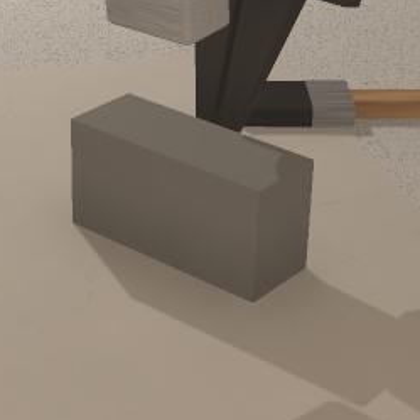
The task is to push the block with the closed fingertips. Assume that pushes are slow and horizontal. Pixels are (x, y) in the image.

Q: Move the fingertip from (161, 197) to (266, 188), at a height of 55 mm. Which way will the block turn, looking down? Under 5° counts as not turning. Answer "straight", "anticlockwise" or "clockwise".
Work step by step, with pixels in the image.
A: In the image, it goes mostly right.
The center of mass is at (187, 192). Projected to the push's height, it's at (188, 148).
The push's line passes below the center of mass.
Pushing right, below the center of mass, turns it counterclockwise.
Answer: anticlockwise
